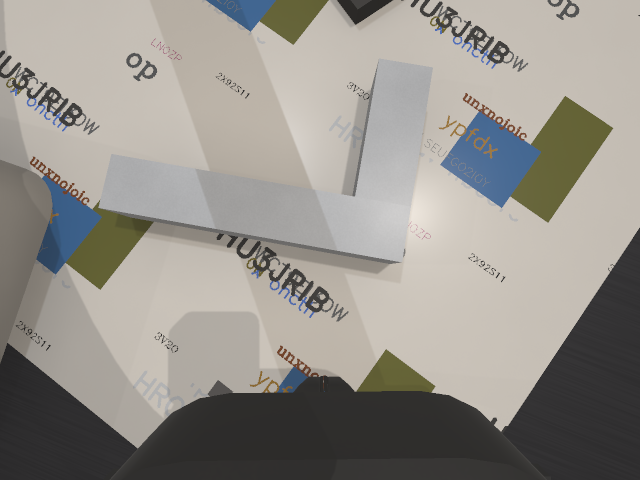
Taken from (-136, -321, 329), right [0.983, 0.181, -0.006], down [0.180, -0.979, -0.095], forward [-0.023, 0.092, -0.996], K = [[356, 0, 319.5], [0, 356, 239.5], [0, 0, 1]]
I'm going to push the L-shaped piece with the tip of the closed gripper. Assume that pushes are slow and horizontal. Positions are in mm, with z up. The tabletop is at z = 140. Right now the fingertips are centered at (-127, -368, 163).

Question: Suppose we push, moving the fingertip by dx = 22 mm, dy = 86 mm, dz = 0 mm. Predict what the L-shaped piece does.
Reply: It slides, and turns counterclockwise by about 20° (seen from above).

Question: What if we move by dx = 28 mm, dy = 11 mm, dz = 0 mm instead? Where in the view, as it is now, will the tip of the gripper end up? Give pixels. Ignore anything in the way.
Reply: (388, 366)

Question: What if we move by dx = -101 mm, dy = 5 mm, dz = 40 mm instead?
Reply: (40, 346)

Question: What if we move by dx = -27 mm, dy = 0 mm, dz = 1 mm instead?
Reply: (263, 369)

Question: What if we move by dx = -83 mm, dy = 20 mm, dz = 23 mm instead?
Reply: (125, 307)
